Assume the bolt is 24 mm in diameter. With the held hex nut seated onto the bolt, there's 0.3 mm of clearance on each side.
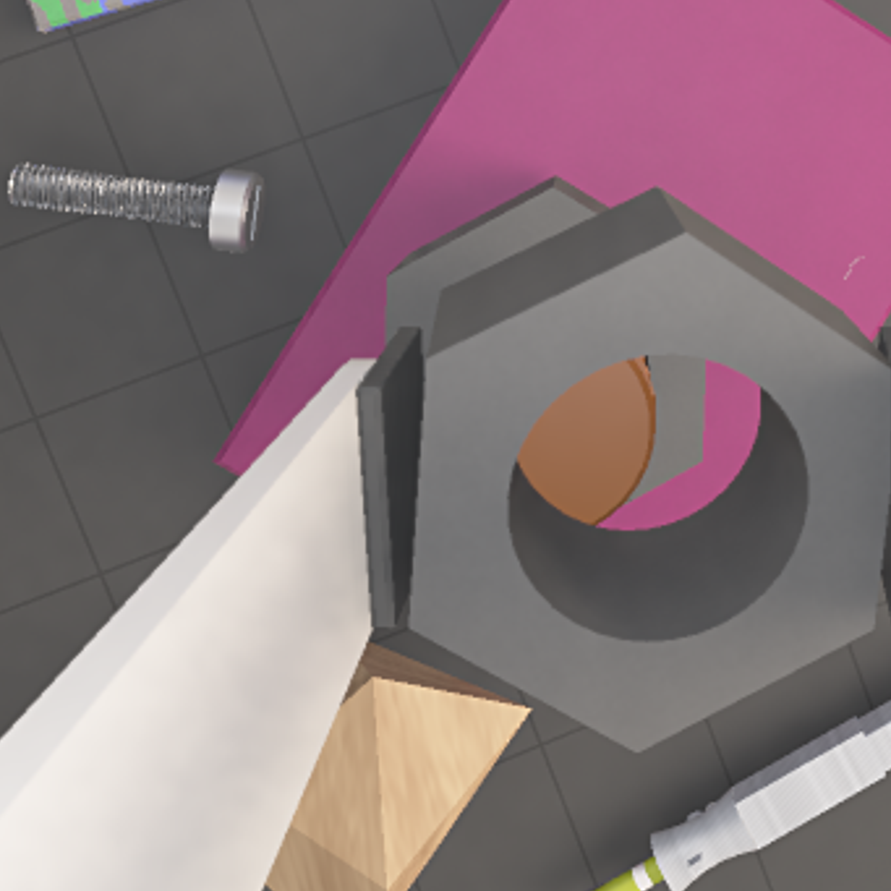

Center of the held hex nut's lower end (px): (636, 410)
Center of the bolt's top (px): (541, 430)
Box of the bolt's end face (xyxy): [431, 323, 649, 536]
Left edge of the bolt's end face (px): (430, 433)
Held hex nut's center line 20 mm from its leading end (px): (660, 498)
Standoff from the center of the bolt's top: 5.1 mm
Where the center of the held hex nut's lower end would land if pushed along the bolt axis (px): (634, 397)
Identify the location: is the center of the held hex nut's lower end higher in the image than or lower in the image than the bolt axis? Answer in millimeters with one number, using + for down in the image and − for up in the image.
-3.0
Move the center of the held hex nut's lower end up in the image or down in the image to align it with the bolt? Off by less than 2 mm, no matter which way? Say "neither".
Down
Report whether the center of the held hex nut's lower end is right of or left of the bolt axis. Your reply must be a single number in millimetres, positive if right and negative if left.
9.3
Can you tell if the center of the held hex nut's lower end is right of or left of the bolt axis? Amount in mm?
Right, 9.3 mm
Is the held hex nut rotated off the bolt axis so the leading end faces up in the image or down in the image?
Up
